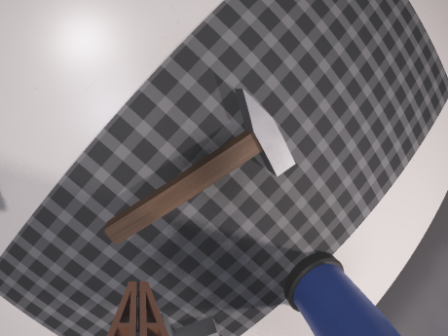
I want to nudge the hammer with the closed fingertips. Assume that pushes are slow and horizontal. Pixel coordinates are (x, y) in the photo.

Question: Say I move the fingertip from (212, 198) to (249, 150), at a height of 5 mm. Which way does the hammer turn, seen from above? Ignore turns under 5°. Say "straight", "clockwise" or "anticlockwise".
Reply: clockwise
